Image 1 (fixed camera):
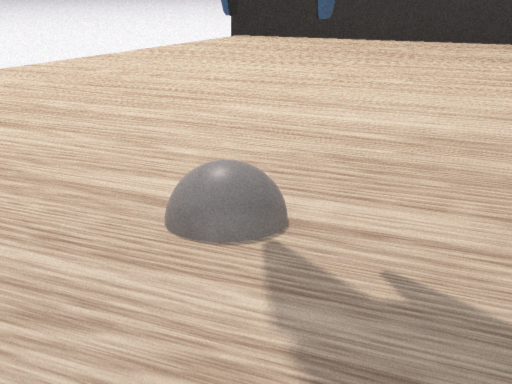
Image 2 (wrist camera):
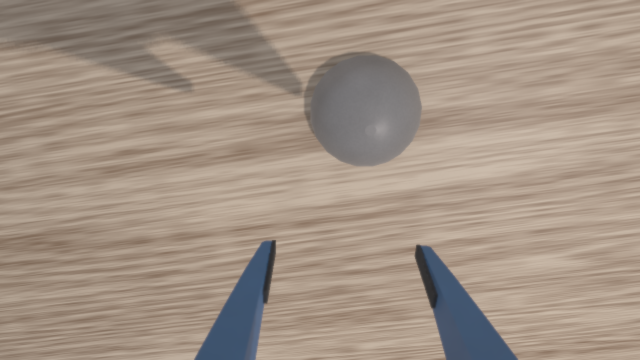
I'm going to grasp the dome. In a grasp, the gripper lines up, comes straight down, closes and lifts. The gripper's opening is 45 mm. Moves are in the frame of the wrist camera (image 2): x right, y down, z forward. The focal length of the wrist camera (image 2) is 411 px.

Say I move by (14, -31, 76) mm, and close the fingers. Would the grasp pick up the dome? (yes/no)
no
